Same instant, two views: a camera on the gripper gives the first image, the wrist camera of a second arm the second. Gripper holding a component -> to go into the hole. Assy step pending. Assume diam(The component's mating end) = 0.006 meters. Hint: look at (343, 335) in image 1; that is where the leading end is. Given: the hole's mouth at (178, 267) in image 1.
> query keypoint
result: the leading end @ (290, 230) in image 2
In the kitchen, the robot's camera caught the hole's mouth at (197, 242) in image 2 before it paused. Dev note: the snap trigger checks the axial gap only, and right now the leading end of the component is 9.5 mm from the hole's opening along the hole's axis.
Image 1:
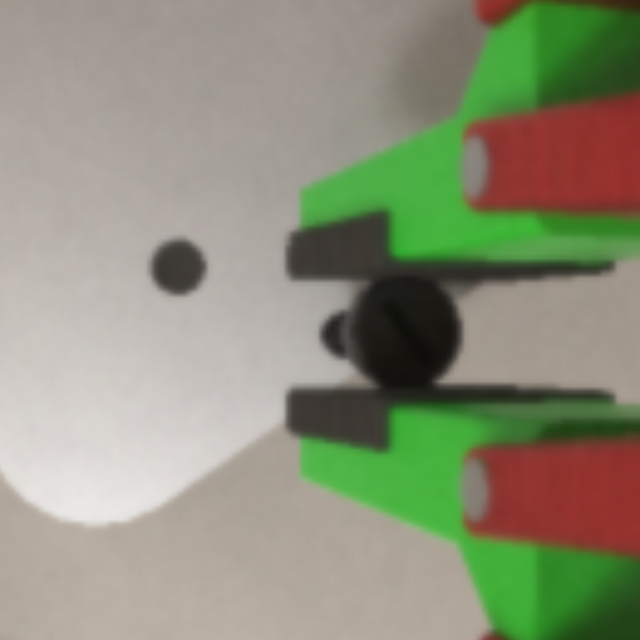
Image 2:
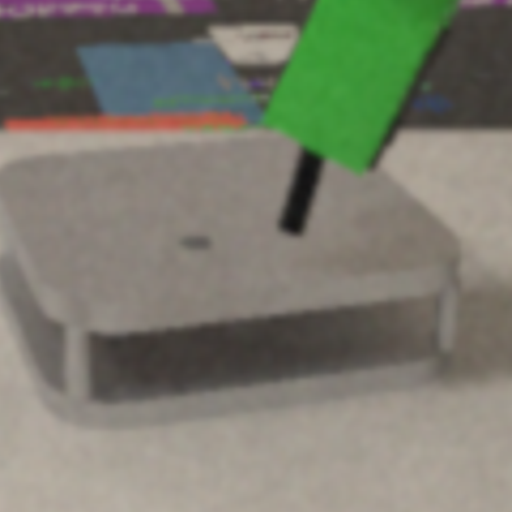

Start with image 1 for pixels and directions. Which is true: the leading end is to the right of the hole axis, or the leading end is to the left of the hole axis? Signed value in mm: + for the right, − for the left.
22
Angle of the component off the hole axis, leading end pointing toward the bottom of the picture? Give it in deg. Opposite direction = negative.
4
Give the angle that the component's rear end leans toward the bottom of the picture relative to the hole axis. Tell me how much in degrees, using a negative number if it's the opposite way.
-4
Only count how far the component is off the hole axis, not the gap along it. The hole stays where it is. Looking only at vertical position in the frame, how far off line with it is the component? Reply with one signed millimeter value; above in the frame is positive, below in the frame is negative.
-8 mm
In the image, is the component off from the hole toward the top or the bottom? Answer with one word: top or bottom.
bottom
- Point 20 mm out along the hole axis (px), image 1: (152, 271)
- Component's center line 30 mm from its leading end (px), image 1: (395, 333)
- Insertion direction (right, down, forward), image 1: [0.00, -0.07, 1.00]
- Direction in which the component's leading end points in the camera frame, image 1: [-0.21, 0.00, 0.98]
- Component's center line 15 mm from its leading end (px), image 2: (310, 162)
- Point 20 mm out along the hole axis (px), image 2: (200, 153)
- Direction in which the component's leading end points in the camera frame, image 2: [-0.27, 0.91, 0.33]
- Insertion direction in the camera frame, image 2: [-0.05, 0.93, 0.36]
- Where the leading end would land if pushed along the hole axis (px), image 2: (287, 273)
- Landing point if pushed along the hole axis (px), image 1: (346, 329)
